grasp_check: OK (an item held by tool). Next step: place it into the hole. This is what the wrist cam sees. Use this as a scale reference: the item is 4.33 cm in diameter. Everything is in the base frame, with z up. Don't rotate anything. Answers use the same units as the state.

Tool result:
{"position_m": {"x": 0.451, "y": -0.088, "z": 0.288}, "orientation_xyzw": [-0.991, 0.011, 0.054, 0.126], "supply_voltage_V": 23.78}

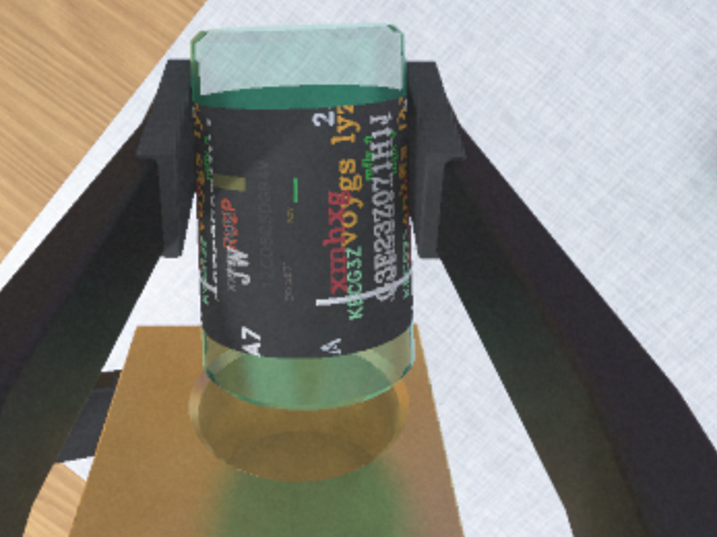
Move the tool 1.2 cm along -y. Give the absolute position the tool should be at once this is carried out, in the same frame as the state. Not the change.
{"x": 0.451, "y": -0.100, "z": 0.288}
